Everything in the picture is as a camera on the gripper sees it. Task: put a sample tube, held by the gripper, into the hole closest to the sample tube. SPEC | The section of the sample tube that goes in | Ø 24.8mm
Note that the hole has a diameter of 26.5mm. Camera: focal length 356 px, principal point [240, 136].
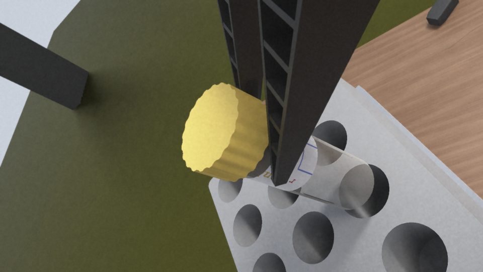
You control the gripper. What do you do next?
Shift the sample tube 1 mm down in the image and 2 mm closer to the camera. Then push it straight in.
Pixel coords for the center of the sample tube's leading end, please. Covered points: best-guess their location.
[350, 183]
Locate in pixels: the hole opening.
[362, 190]
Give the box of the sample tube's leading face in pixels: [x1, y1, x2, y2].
[330, 160, 372, 207]
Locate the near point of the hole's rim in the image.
[386, 201]
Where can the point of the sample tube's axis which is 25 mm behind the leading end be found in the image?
[317, 170]
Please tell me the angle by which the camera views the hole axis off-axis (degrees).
32.9
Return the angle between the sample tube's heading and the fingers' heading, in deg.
50.3
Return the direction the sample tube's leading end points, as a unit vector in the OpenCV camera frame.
[0.75, 0.30, 0.59]
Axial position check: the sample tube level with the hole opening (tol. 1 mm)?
No
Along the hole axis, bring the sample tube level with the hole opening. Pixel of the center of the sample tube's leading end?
[360, 187]
